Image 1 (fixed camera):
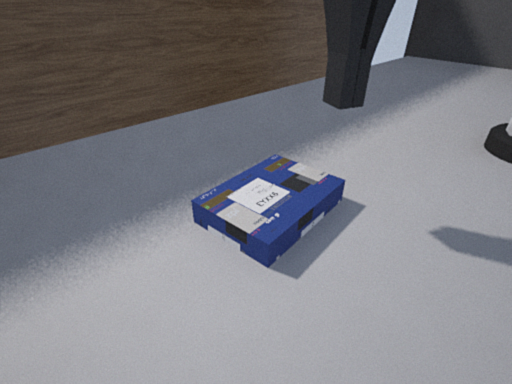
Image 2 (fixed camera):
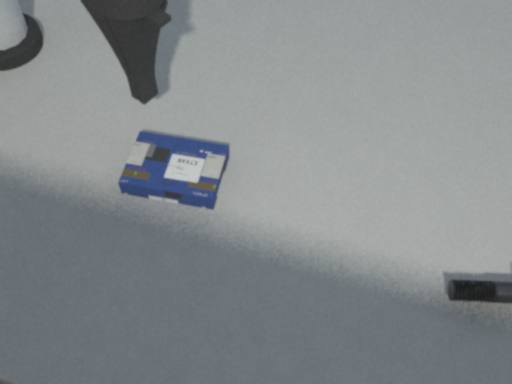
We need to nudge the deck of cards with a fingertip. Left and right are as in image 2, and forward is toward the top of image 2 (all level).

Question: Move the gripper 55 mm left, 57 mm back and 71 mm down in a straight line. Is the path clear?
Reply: Yes
